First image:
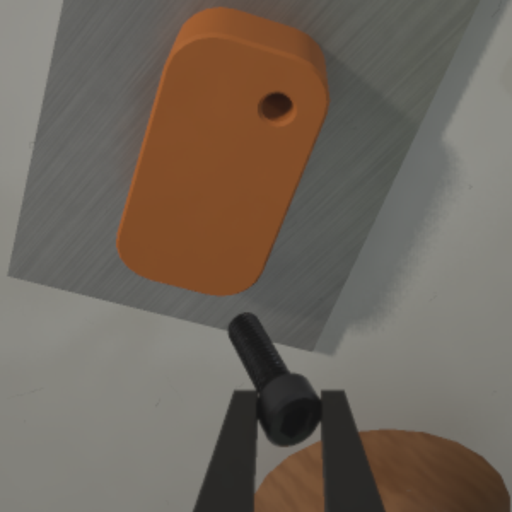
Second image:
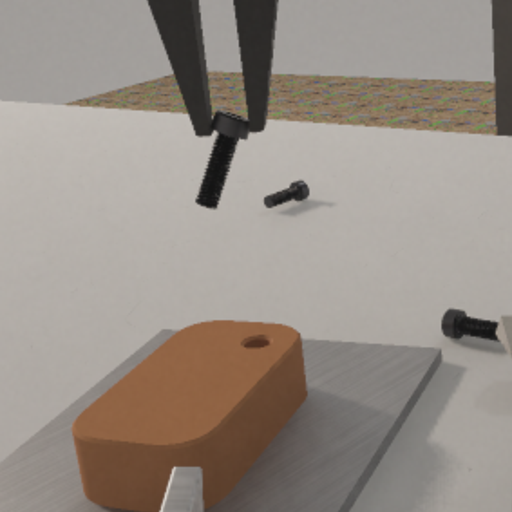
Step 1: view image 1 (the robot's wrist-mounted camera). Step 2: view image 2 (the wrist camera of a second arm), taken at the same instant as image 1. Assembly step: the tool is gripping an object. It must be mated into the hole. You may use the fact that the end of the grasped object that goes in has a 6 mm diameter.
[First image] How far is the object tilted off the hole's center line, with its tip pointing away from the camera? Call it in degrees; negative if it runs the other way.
10
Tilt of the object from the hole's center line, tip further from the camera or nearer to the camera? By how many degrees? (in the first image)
Further, 10 degrees
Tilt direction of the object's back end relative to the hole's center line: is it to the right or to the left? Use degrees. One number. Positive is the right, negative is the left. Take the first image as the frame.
23
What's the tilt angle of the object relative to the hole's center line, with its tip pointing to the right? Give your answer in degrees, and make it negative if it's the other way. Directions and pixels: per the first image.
-23
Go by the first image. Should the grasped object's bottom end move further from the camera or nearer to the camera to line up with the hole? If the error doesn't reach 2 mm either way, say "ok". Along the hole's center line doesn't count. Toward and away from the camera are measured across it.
Nearer
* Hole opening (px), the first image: (277, 109)
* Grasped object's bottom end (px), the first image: (242, 326)
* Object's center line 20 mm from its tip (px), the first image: (287, 407)
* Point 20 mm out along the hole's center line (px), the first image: (275, 155)
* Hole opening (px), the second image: (257, 341)
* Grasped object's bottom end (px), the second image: (206, 205)
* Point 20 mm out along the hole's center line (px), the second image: (248, 273)
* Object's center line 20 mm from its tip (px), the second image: (230, 127)
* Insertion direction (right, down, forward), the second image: [0.09, 0.93, 0.34]
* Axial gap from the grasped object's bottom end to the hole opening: 45.5 mm
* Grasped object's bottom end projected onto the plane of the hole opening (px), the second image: (228, 373)
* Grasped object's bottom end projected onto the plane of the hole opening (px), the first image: (255, 180)
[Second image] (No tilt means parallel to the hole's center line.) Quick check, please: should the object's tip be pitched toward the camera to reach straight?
No
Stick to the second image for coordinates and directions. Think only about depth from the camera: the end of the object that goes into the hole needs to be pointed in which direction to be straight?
Away from the camera
